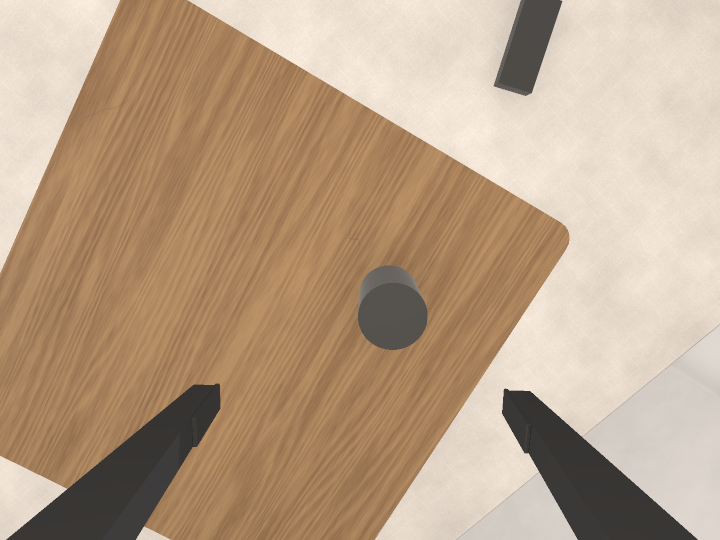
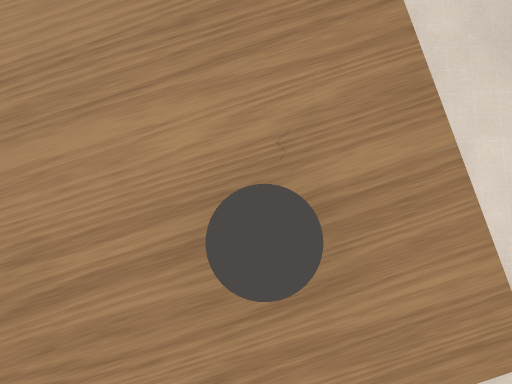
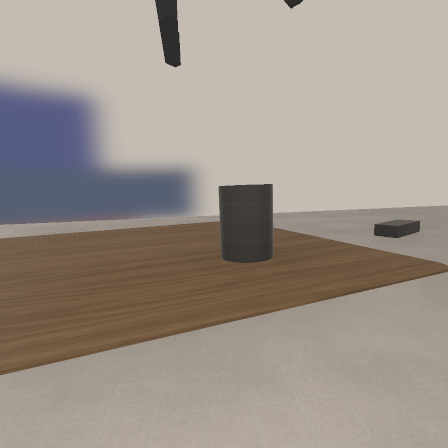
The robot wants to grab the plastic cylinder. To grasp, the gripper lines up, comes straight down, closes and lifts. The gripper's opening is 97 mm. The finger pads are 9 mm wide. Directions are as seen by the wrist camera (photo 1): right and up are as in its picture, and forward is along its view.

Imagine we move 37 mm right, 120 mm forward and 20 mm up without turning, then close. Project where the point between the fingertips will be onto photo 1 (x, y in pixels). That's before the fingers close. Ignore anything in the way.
(424, 312)

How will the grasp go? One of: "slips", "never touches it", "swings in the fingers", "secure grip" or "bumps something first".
secure grip

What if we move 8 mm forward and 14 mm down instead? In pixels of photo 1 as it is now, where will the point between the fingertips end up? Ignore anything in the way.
(361, 432)

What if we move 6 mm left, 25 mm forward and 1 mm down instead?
(344, 383)

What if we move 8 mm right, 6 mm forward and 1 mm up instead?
(382, 391)

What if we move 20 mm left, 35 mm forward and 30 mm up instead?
(312, 304)

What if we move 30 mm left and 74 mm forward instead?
(299, 360)

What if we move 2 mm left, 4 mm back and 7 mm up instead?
(356, 379)

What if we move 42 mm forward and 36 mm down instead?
(361, 457)
